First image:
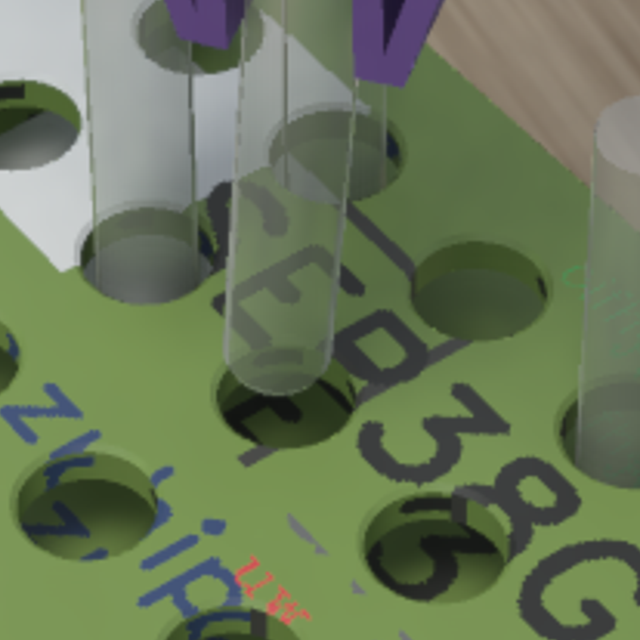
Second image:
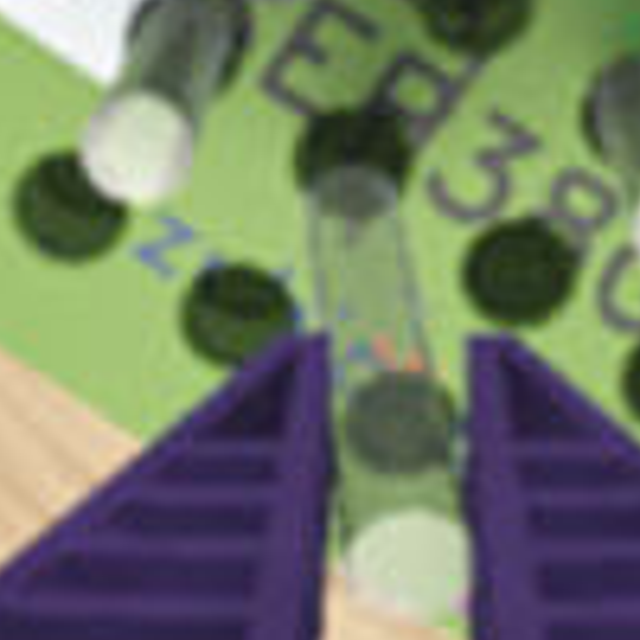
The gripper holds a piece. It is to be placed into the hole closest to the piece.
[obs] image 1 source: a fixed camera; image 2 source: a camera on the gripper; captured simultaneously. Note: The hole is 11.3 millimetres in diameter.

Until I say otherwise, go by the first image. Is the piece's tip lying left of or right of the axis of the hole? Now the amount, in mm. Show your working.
Tip at (276, 355), hole at (286, 391)
Gap along the axis ≈ 6.5 mm
Pushed straight in, it lands at (277, 409)
Its miss has a component of 9.1 px left
Scale that way ≈ 12.44 px/mm
Offset = 9.1 / 12.44 = 0.7 mm
Answer: left, 0.7 mm

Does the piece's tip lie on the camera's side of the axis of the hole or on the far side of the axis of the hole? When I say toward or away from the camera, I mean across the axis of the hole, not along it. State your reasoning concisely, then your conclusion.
The first image: tip at (276, 355), hole at (286, 391)
The second image: tip at (350, 205), hole at (353, 162)
Let g be the gap along the axis, d the offset away from the first image's camera, and s the offset to the right in the first image
s ≈ -0.7 mm
In the first image it looks 2.9 mm out along the axis: 0.67 g + 0.75 d = 2.9
In the second image it looks 3.9 mm out along the axis: 0.3 g - 0.88 d - 0.38 s = 3.9
Solving: g = 6.5 mm, d = -1.9 mm
Answer: camera's side

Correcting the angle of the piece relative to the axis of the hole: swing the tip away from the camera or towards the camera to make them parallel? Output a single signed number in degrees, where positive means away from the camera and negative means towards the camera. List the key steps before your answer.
Tip at (276, 355)
30 mm back along its center line: (295, 117)
If it were straight, that would be at (272, 84)
The difference has a component of 31.1 px towards the camera
At about 9.41 px/mm, that's 31.1 / 9.41 = 3.3 mm
Its rear end leans asin(3.3 / 30) = 6° that way, so its tip points away from the camera
Answer: -6
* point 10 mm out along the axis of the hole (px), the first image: (285, 307)
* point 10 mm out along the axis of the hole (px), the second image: (350, 195)
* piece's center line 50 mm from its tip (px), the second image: (397, 488)
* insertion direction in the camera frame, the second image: [0.03, -0.25, 0.97]
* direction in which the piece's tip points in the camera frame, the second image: [-0.06, -0.33, 0.94]
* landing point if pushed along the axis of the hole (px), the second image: (352, 183)

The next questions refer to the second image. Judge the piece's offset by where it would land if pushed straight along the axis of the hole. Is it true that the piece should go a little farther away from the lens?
No
